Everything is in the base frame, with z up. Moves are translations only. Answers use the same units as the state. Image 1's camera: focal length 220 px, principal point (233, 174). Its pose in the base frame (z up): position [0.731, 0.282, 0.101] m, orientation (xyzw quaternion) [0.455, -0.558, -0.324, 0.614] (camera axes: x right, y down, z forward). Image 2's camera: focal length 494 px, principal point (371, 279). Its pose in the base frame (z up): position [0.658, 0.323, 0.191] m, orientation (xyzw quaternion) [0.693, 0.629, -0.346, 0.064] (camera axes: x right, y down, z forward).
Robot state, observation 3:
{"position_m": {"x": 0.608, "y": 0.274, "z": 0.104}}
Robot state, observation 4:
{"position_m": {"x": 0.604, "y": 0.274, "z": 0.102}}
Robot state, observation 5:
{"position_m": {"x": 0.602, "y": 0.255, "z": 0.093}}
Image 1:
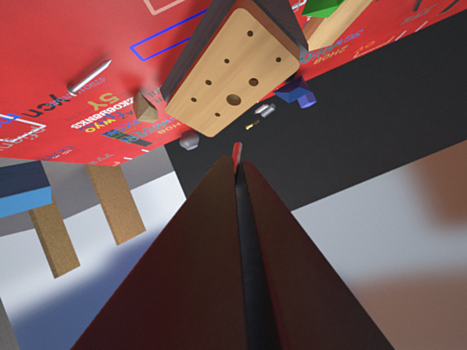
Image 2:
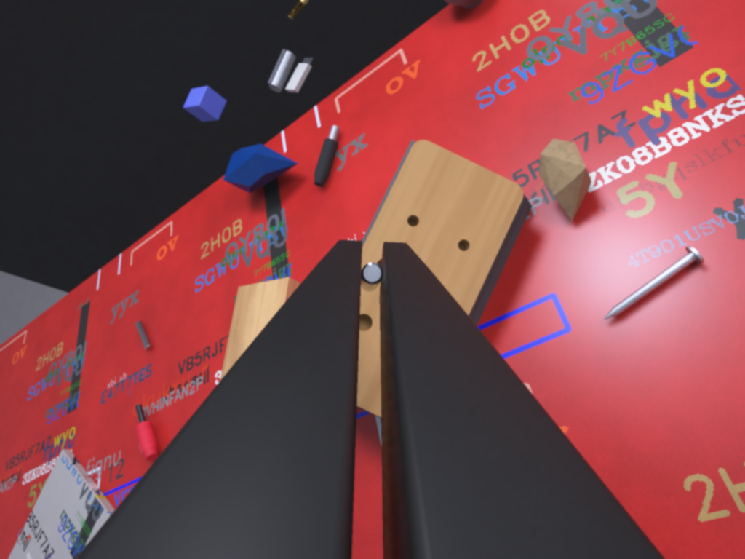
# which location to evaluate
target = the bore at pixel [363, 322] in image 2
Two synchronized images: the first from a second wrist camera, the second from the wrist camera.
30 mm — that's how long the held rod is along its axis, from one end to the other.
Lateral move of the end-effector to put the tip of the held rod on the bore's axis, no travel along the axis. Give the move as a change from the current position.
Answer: {"x": 0.011, "y": -0.003, "z": -0.003}
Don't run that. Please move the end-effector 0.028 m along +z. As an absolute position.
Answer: {"x": 0.602, "y": 0.255, "z": 0.121}
